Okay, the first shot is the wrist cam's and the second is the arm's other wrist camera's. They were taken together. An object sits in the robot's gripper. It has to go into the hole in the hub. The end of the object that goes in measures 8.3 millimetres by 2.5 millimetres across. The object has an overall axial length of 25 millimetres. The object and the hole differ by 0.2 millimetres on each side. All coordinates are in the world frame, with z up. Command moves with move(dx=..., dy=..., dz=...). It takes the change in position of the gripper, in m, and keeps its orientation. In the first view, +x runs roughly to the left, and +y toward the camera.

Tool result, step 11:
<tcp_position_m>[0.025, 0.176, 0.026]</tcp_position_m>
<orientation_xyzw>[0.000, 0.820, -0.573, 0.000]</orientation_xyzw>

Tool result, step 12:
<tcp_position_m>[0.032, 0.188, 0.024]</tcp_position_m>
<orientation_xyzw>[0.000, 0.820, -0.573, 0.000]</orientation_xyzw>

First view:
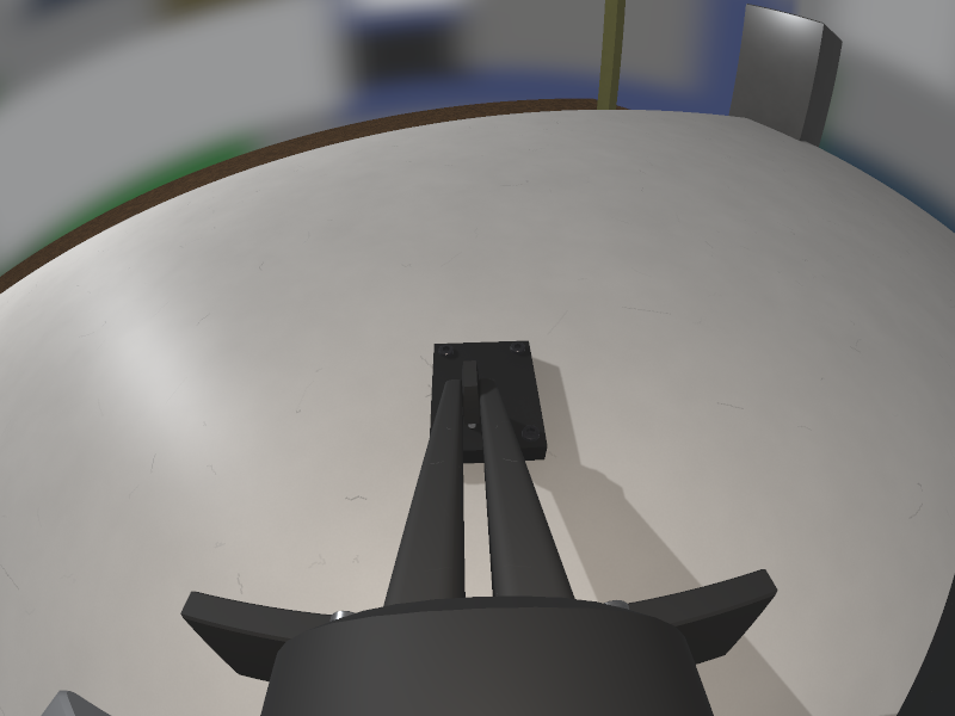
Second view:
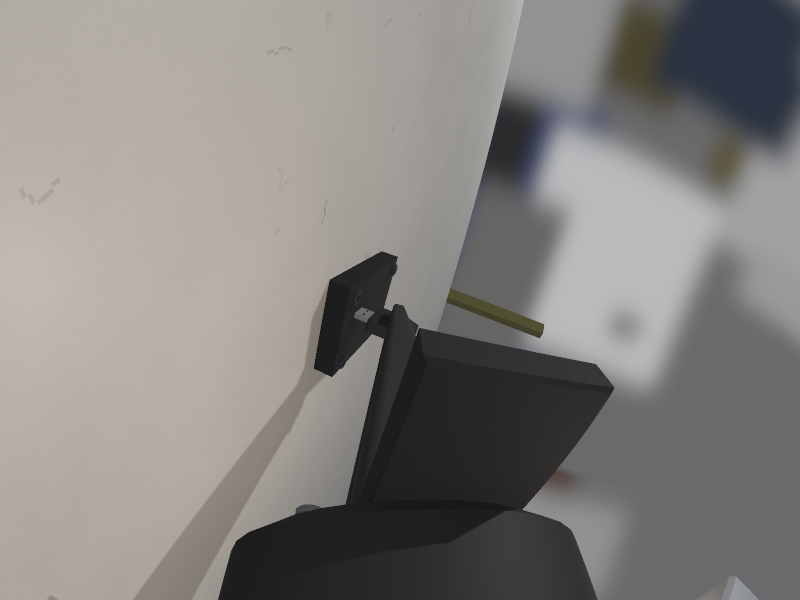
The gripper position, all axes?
[0.032, 0.188, 0.024]

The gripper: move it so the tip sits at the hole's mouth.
move(dx=0.000, dy=0.000, dz=0.000)

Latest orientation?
[0.000, 0.820, -0.573, 0.000]

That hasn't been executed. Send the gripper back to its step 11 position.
move(dx=-0.007, dy=-0.012, dz=0.002)
